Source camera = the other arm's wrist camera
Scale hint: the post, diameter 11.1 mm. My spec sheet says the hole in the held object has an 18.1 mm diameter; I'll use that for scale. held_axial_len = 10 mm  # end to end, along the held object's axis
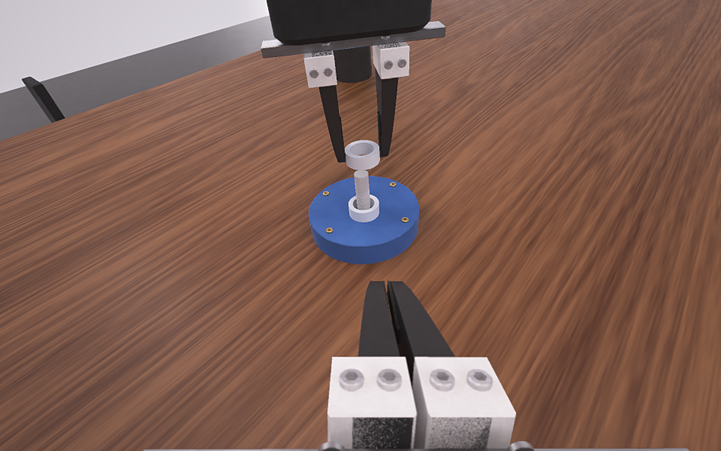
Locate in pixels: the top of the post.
(361, 173)

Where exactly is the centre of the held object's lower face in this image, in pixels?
(362, 160)

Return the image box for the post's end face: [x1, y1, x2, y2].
[354, 169, 368, 177]

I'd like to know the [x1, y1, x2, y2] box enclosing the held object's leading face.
[346, 151, 379, 170]

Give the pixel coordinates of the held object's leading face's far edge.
(362, 152)

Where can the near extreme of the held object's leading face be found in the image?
(363, 170)

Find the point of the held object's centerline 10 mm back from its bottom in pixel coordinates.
(361, 149)

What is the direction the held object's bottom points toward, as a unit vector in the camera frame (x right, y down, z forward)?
[0.08, 0.73, 0.68]

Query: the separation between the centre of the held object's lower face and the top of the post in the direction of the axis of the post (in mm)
12 mm

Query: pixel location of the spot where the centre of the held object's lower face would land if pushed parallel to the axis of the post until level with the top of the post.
(363, 174)
